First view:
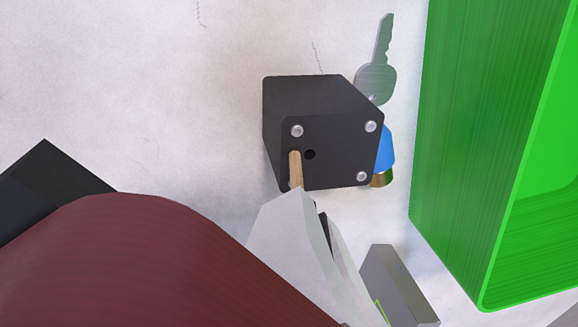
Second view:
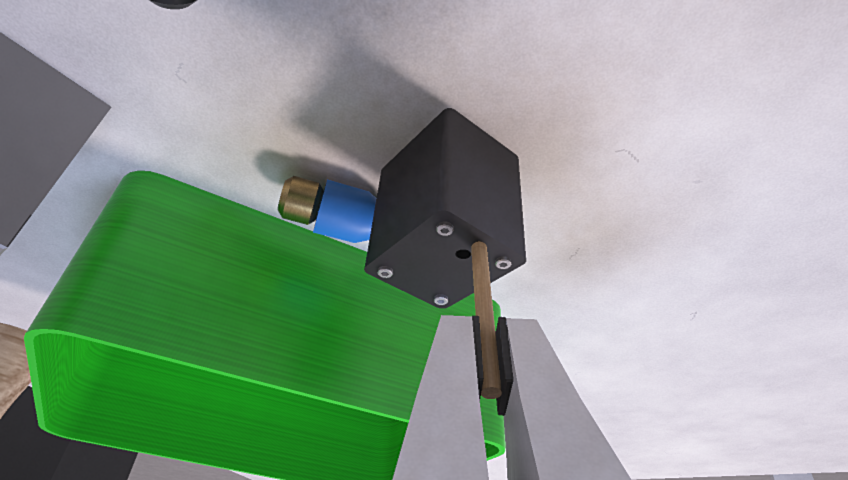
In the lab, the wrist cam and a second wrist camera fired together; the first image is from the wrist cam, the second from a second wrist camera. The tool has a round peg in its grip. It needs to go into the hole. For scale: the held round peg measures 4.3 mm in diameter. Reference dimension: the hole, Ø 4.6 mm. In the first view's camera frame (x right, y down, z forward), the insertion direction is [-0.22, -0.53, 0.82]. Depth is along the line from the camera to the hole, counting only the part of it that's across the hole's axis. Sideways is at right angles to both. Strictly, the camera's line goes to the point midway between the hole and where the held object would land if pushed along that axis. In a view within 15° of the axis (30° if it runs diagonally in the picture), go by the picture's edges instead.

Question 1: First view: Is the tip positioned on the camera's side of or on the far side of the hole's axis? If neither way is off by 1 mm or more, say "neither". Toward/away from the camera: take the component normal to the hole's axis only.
camera's side
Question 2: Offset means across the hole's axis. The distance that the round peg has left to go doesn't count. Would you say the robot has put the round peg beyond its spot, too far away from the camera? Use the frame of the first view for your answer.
No
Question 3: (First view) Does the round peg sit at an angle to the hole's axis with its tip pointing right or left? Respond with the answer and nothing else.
right
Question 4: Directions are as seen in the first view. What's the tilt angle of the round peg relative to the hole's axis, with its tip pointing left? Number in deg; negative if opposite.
-12.0
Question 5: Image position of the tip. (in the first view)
[294, 155]
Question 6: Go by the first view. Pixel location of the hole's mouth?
[309, 154]
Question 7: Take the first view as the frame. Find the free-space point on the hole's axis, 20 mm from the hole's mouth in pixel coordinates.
[325, 185]
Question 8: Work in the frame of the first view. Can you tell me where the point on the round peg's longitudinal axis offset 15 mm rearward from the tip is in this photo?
[296, 181]
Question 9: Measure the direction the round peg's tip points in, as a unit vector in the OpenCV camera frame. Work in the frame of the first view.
[-0.03, -0.62, 0.79]
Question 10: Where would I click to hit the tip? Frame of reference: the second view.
[478, 247]
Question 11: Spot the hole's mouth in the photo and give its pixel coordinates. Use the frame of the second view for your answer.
[463, 254]
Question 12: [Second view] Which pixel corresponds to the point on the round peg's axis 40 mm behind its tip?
[488, 365]
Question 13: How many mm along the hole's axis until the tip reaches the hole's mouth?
0.6 mm
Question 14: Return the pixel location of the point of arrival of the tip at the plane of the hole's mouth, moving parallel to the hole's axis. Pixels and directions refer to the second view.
[478, 245]
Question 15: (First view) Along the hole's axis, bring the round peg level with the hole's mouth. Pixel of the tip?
[294, 154]
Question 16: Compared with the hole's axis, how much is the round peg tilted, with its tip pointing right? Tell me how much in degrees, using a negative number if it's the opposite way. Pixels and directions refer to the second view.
-2.7
